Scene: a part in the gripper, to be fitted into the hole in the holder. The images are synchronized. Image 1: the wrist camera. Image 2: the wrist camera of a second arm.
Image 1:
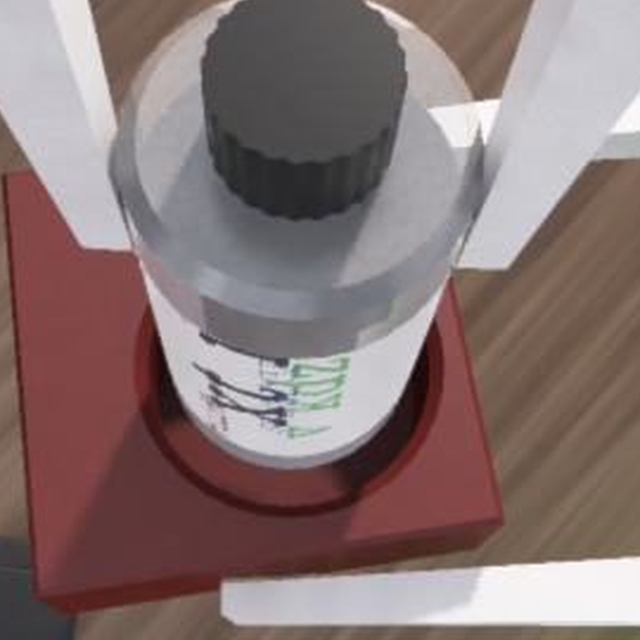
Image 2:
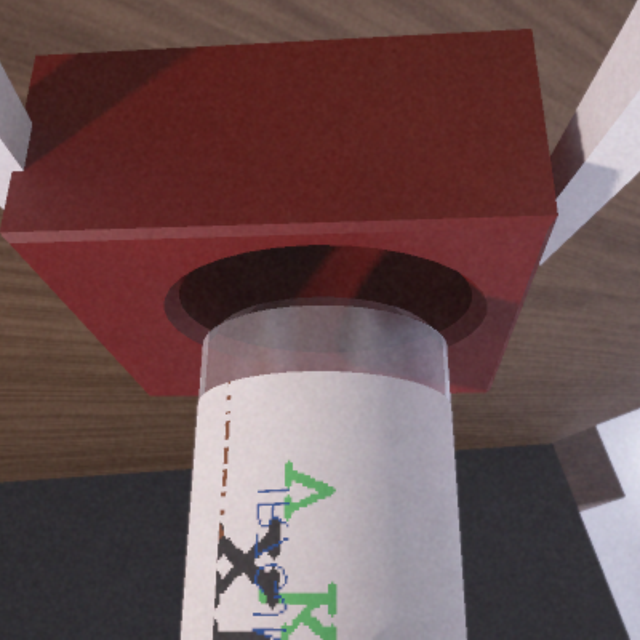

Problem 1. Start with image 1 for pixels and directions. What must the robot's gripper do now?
It's lined up and straight, so push it straight in.
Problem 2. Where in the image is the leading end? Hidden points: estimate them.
[289, 354]
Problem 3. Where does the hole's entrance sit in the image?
[289, 360]
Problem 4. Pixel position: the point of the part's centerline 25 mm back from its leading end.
[292, 298]
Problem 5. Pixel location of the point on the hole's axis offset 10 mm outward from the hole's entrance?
[290, 341]
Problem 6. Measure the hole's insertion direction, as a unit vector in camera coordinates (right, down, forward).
[-0.02, 0.36, 0.93]
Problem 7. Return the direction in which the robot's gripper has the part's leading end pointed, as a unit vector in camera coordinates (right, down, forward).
[-0.02, 0.36, 0.93]
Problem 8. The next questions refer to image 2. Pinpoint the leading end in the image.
[324, 338]
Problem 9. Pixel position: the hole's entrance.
[324, 316]
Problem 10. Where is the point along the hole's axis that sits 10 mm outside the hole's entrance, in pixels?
[324, 382]
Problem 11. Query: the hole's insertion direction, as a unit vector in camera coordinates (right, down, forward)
[0.02, -0.90, 0.44]
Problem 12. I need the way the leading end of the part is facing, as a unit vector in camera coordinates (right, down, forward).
[0.02, -0.90, 0.44]
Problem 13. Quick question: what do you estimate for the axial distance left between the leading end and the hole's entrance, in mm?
3.4
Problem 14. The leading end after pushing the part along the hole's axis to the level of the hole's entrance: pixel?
[324, 316]
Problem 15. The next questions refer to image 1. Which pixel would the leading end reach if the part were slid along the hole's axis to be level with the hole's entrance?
[289, 360]
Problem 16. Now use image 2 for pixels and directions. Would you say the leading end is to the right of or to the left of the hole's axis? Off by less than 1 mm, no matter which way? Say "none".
none
